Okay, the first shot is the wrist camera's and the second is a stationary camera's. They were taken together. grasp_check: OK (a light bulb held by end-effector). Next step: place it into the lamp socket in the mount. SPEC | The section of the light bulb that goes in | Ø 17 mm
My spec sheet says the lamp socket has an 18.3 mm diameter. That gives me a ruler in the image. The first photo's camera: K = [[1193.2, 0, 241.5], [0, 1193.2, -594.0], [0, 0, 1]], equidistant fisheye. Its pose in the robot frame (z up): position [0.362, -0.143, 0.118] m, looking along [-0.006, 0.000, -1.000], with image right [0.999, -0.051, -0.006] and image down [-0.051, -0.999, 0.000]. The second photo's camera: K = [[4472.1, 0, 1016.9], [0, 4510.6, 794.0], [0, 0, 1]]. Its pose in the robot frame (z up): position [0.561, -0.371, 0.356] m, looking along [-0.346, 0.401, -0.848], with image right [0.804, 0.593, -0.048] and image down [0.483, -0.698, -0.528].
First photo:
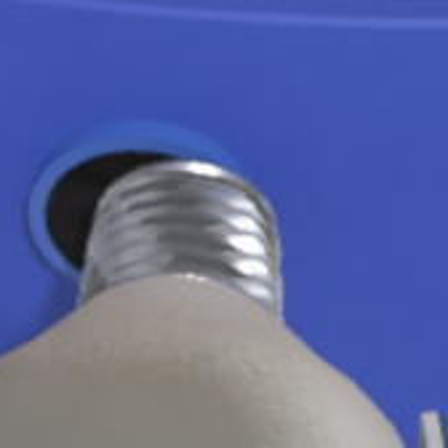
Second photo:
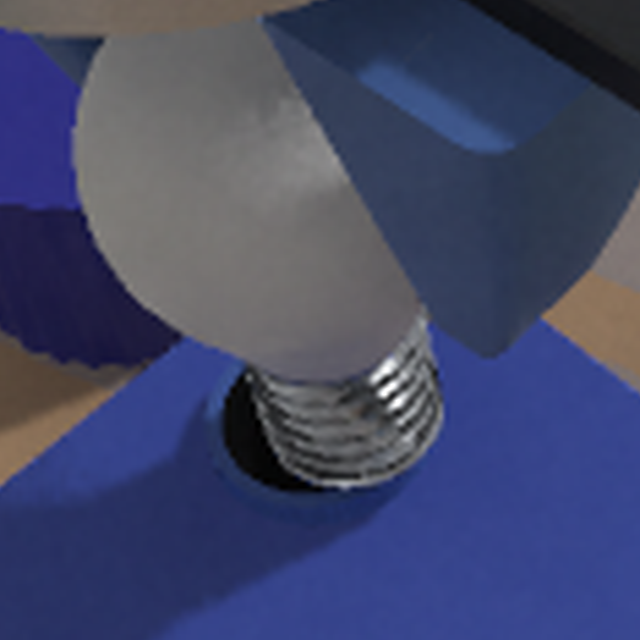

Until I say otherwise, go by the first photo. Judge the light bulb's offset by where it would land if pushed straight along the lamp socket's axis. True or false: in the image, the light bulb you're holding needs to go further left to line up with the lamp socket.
True
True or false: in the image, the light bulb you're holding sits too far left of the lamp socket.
False
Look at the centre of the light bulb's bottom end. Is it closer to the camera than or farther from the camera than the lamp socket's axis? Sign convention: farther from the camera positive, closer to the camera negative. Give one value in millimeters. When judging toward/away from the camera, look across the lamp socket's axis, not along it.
-1
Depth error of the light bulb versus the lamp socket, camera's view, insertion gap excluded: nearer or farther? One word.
nearer
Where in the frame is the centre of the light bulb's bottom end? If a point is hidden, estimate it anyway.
(186, 224)
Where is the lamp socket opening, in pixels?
(142, 224)
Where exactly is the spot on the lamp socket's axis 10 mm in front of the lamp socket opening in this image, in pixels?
(133, 292)
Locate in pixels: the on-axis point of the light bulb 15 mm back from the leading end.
(178, 332)
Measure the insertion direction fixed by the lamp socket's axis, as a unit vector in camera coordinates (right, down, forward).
[0.01, 0.00, 1.00]
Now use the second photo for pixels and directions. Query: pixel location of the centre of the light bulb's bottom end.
(356, 420)
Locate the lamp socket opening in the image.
(319, 412)
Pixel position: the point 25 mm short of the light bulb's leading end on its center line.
(308, 248)
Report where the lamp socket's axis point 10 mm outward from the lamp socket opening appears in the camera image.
(299, 346)
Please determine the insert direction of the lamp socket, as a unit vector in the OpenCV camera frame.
[0.05, 0.53, 0.85]
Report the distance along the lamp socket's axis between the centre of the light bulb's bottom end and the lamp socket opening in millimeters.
1 mm
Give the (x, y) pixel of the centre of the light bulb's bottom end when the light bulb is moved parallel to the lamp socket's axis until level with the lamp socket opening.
(358, 427)
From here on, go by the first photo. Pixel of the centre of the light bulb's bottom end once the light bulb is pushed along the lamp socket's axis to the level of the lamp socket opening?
(186, 218)
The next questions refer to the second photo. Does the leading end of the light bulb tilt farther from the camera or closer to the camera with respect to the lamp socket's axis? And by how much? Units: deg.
0°
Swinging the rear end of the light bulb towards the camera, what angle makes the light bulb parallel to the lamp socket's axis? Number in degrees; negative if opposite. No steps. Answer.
0
